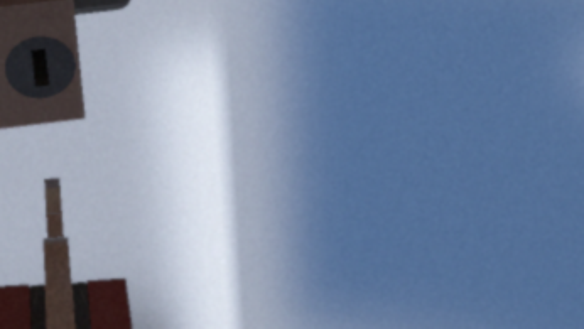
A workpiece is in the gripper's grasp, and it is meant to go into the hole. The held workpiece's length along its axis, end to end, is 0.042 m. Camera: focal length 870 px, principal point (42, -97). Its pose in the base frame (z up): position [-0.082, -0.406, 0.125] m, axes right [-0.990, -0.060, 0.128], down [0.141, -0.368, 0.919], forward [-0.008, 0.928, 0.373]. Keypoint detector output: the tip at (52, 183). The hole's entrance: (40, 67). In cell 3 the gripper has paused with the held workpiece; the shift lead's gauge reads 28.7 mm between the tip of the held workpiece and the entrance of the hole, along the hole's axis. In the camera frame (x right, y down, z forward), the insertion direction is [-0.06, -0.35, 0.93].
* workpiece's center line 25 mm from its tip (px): (60, 316)
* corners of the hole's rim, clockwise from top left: (30, 50), (45, 48), (49, 85), (35, 87)
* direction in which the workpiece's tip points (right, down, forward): [-0.04, -0.49, 0.87]
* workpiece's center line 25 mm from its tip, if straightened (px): (64, 297)
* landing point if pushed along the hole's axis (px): (42, 90)
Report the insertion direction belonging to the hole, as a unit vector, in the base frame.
[0.00, 1.00, 0.02]
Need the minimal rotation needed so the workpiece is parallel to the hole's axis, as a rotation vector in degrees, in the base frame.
[9, 0, -2]
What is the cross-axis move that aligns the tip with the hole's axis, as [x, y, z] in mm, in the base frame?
[-0.3, 0.1, -5.2]
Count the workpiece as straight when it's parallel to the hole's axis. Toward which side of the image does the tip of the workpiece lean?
Right
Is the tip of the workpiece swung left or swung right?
It's swung right.
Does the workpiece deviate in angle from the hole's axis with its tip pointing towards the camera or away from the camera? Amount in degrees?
towards, 9 deg
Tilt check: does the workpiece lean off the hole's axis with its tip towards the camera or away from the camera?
towards
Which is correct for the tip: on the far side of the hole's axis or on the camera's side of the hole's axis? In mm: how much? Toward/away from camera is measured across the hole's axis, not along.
far side, 5.2 mm
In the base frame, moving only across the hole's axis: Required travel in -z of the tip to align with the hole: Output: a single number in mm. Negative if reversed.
5.2
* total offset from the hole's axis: 5.2 mm
